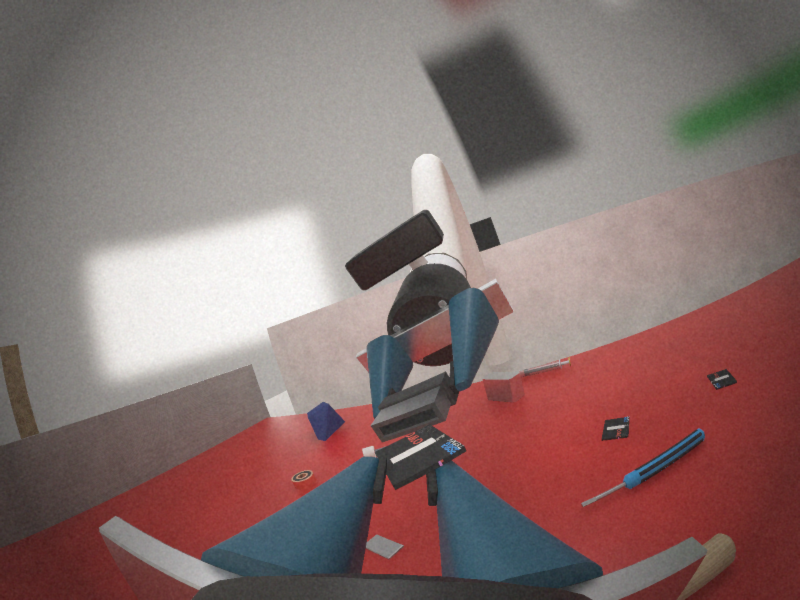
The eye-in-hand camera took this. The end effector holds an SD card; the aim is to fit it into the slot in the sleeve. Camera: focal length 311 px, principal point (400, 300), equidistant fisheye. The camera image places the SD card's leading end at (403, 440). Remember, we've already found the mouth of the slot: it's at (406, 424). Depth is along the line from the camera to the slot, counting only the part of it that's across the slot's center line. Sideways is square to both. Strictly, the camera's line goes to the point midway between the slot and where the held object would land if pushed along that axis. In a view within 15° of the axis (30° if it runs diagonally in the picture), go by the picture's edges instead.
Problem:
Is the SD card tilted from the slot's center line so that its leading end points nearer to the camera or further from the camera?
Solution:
Further
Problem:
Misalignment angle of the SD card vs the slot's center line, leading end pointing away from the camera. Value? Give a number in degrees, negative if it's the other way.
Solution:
32.5
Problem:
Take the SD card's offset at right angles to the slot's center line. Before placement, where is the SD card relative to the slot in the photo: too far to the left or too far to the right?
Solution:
It's too far to the right.
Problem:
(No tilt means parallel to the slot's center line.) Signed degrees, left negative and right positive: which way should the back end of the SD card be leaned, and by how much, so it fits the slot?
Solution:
-19.4°
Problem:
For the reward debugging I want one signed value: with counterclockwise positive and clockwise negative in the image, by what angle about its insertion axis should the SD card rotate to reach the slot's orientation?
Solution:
6.8°
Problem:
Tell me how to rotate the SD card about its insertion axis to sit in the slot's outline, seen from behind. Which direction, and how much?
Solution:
Counterclockwise, 6.8 degrees
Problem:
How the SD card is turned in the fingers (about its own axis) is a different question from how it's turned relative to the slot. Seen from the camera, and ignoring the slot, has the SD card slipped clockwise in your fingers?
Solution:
No
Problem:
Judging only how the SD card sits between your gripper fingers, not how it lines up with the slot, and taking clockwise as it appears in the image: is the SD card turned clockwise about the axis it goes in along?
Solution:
No
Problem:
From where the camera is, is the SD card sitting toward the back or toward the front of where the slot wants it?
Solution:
back
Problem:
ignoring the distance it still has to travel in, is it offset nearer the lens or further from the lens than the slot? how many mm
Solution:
further from the lens, 1 mm
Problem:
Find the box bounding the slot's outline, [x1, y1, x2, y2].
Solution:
[378, 409, 436, 436]
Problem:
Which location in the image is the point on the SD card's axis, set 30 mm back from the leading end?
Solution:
(428, 466)
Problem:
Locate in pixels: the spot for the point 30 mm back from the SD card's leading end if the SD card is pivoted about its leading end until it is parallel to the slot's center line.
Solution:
(375, 494)
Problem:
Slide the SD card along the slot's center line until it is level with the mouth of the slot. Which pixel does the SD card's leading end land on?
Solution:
(409, 428)
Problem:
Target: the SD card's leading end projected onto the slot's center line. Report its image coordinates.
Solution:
(400, 435)
